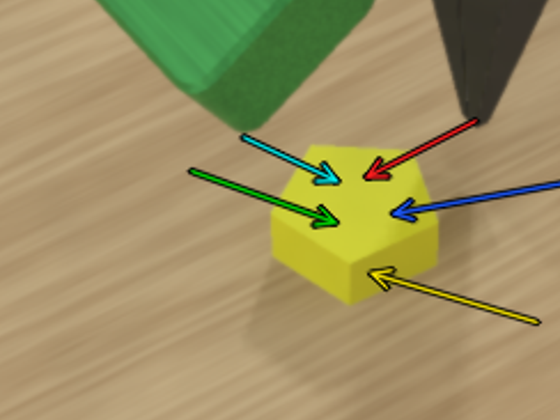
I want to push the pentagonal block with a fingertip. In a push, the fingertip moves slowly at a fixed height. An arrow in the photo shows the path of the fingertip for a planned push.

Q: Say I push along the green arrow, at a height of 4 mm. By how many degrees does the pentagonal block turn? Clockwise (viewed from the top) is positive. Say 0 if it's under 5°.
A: 0

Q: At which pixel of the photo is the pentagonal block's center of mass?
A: (356, 219)

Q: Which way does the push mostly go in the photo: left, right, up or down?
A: right

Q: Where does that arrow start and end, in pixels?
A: From (191, 171) to (334, 222)
